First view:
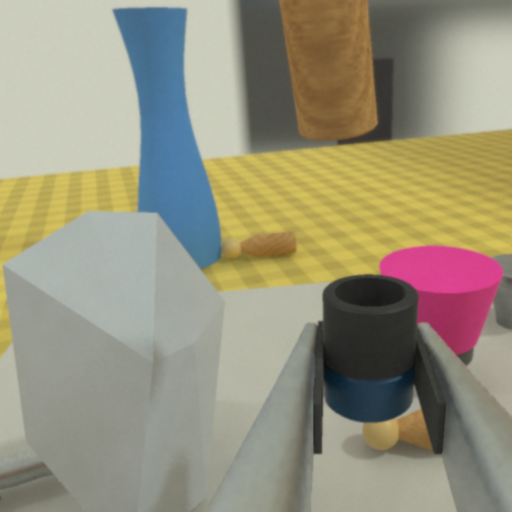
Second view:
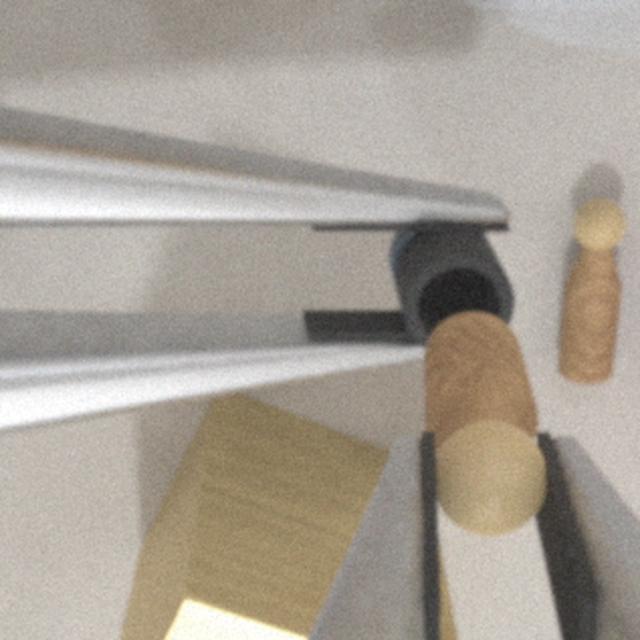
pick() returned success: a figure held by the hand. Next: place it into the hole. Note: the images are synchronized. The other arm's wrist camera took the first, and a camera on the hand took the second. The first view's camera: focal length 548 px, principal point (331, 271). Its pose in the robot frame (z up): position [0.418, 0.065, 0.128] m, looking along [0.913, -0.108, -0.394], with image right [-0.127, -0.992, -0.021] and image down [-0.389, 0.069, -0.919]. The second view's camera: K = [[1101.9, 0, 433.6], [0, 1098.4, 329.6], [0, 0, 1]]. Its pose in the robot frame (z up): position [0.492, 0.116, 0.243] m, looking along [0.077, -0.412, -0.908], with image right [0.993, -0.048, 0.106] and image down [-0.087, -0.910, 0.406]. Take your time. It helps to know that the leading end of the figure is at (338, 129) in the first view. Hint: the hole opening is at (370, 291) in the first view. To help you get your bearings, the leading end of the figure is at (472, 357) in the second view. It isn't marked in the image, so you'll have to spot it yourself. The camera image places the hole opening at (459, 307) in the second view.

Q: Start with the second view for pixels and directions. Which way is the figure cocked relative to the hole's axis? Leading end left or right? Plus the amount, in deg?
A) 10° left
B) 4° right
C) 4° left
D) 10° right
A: B
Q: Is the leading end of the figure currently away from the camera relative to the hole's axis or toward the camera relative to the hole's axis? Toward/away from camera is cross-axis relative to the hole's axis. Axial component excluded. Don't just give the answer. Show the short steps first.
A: The second view: leading end at (472, 357), hole at (459, 307)
The first view: leading end at (338, 129), hole at (370, 291)
Let g be the gap along the axis, d the offset away from the second view's camera, and s the offset to the right in the second view
s ≈ -0.7 mm
In the second view it looks 6.8 mm out along the axis: 0.43 g + 0.9 d = 6.8
In the first view it looks 26.2 mm out along the axis: 0.91 g + 0.19 d + 0.36 s = 26.2
Solving: g = 30.5 mm, d = -7.0 mm
Answer: toward
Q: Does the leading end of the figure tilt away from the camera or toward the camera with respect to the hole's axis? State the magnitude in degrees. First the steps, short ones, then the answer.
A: If it were straight, the figure would be seen about 28° from end-on
It's seen about 19° from end-on
Its back end leans 28 - 19 = 9° toward the camera, so its leading end points away from the camera
Answer: 9° away
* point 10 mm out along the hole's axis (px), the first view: (371, 241)
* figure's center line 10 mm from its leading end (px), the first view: (331, 65)
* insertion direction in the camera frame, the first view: [0.01, 0.93, 0.37]
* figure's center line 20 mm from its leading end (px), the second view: (480, 414)
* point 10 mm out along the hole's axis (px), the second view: (469, 333)
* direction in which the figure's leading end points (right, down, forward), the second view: [-0.01, -0.31, 0.95]
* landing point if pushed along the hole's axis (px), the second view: (441, 272)
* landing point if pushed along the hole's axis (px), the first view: (339, 299)
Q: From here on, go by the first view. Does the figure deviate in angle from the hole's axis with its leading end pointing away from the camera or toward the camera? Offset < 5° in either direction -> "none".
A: away
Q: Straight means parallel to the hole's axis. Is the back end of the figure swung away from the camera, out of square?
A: No
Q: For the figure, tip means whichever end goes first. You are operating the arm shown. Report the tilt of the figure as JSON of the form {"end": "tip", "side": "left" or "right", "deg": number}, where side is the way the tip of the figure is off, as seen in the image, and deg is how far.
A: {"end": "tip", "side": "right", "deg": 6}
